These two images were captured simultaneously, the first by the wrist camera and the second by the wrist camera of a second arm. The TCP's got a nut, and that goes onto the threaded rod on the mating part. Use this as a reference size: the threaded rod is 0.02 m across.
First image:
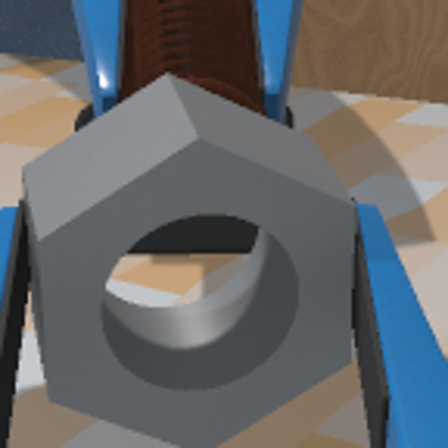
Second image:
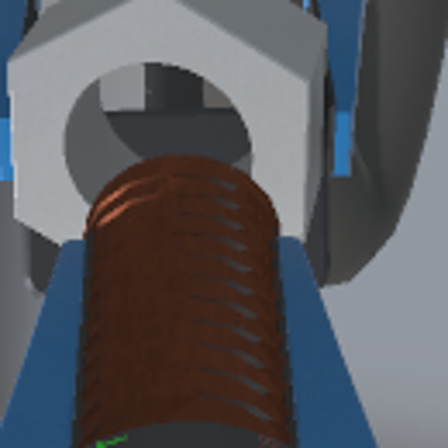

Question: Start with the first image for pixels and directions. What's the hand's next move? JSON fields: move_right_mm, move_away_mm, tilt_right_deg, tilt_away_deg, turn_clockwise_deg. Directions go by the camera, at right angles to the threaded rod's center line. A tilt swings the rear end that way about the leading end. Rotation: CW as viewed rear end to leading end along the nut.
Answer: {"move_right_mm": 2.5, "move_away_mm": -0.8, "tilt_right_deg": -11, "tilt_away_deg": 7, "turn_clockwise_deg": 0}
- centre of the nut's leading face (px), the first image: (170, 226)
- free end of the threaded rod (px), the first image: (191, 152)
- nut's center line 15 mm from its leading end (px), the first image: (197, 294)
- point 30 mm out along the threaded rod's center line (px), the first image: (194, 308)
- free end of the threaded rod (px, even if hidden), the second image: (181, 234)
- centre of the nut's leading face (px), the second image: (157, 153)
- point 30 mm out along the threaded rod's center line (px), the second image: (179, 87)
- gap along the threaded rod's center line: 0.0143 m
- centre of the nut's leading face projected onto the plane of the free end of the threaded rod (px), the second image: (156, 228)
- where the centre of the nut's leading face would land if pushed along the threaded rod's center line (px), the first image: (170, 158)
